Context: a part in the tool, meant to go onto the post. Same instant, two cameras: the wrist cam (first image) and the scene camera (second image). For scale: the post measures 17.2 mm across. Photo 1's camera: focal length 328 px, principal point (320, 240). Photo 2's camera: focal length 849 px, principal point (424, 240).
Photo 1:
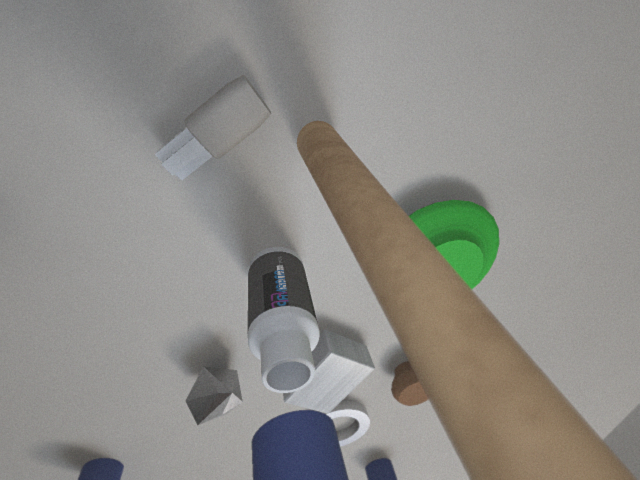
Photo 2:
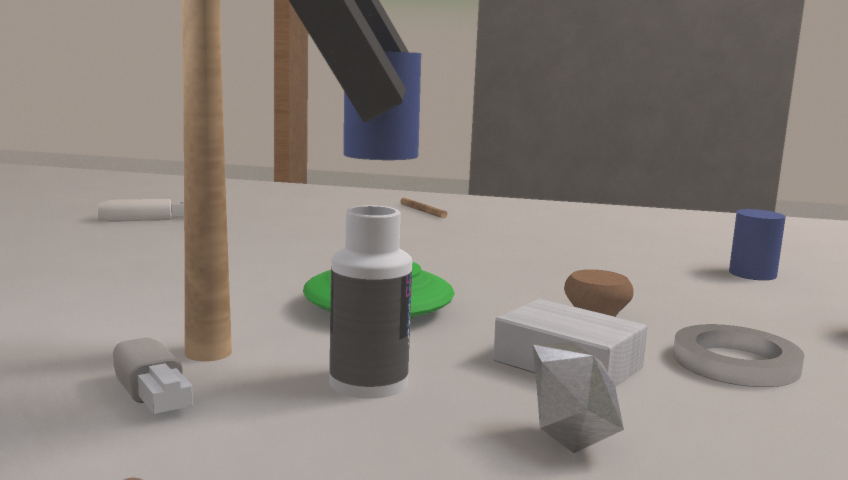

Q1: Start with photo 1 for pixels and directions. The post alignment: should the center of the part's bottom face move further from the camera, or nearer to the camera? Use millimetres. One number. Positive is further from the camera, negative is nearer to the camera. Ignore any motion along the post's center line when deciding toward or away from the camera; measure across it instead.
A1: -1.9

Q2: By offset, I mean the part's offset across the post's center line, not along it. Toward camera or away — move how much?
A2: 1.9 mm toward the camera.

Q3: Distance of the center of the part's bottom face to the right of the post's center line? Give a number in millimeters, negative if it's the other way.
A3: -0.5

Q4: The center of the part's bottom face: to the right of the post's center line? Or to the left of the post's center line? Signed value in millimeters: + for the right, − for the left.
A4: -0.5

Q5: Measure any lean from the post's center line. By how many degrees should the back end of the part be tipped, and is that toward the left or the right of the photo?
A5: 2°, toward the left.

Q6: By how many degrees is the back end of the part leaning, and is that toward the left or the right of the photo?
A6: 2°, toward the right.

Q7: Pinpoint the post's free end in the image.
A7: (288, 376)

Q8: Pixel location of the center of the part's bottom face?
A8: (294, 435)

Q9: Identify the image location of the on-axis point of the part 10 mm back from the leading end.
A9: (299, 475)

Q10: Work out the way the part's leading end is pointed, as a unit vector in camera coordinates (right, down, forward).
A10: [-0.21, -0.50, 0.84]

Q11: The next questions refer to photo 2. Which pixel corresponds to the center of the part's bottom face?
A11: (381, 156)

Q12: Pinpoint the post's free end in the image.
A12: (373, 210)

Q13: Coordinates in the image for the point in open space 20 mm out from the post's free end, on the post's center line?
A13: (375, 147)

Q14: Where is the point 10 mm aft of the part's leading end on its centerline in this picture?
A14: (381, 123)

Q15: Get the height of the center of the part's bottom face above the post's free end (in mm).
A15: 17.4

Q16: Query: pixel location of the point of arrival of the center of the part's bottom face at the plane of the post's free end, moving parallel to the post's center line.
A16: (379, 211)

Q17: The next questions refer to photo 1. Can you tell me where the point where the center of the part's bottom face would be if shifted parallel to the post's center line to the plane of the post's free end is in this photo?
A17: (287, 380)
